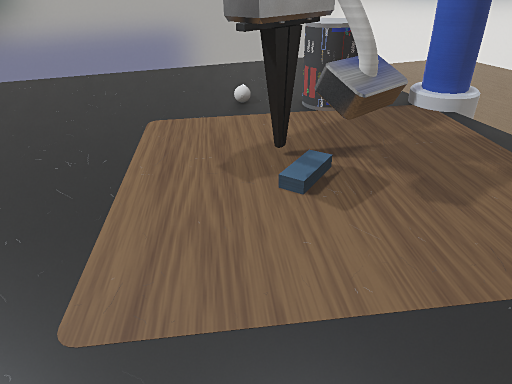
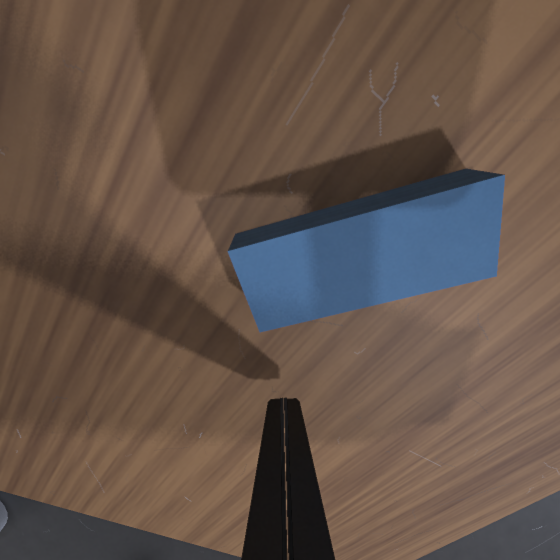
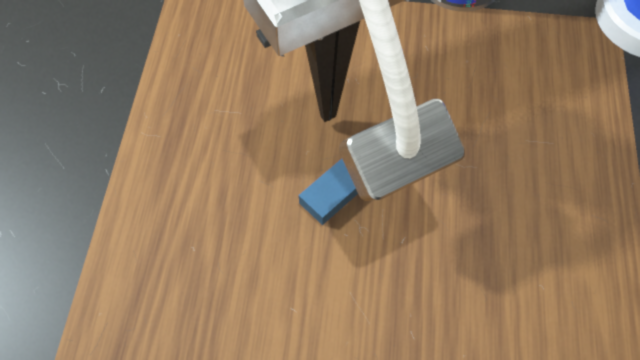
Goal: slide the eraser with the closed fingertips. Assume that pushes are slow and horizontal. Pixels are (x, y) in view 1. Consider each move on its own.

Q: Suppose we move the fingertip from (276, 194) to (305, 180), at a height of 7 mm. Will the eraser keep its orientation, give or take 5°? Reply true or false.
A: false

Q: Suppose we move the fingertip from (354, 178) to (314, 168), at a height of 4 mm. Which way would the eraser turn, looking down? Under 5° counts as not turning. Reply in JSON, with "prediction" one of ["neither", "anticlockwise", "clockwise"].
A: {"prediction": "anticlockwise"}

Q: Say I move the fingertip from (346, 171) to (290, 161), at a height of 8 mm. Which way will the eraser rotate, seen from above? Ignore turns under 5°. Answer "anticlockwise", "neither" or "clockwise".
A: anticlockwise

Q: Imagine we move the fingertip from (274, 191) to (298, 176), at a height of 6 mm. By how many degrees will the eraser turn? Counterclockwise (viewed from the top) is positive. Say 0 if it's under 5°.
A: 0

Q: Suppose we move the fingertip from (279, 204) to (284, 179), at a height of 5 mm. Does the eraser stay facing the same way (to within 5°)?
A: No.

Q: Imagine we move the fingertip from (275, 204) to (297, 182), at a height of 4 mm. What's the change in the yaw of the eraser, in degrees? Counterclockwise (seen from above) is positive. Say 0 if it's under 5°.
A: 0

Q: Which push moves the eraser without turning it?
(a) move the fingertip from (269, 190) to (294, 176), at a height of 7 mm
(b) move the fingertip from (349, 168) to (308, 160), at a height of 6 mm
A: (a)

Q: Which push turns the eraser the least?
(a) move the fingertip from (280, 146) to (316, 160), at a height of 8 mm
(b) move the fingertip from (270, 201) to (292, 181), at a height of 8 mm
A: (b)

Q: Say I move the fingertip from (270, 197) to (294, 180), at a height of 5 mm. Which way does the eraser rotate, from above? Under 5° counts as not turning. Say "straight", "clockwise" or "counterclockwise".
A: straight

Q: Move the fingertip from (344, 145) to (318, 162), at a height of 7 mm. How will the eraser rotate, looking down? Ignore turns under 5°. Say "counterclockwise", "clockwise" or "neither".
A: neither
